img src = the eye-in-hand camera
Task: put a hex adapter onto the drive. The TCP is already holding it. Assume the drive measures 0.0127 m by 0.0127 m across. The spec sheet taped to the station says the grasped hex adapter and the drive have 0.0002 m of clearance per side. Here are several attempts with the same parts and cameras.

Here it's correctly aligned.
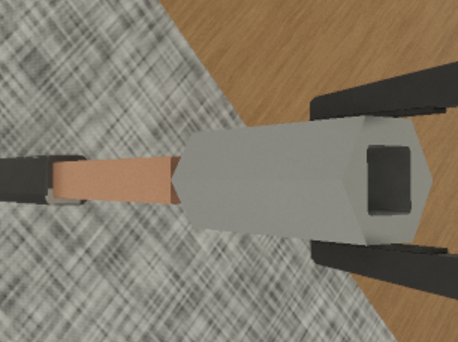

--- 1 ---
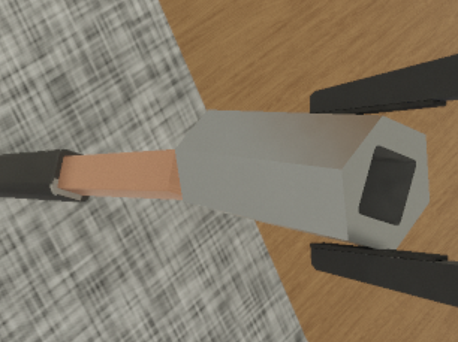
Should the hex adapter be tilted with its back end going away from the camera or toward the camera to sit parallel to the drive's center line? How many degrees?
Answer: 2 degrees away
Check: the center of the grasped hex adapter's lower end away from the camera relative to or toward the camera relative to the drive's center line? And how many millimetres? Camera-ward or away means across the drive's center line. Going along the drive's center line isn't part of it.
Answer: 9.5 mm toward
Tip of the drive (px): (187, 175)
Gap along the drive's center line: 19.4 mm
